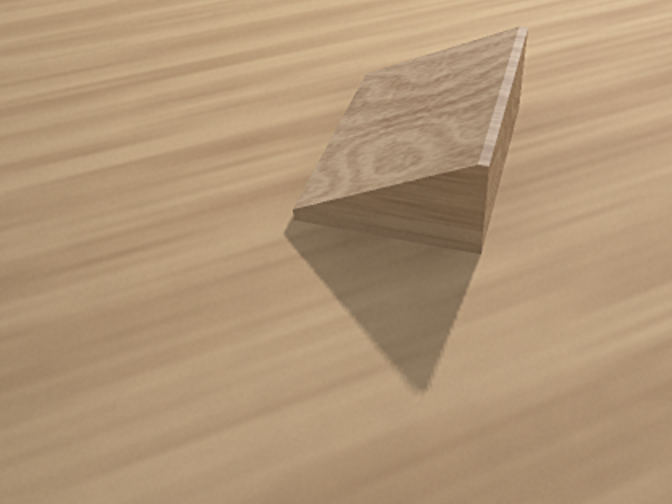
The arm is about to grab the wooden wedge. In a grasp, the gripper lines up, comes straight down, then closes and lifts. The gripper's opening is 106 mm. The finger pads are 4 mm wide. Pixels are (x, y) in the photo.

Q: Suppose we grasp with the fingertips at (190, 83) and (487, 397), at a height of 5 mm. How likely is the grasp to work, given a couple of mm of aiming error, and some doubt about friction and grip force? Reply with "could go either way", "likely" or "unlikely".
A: unlikely
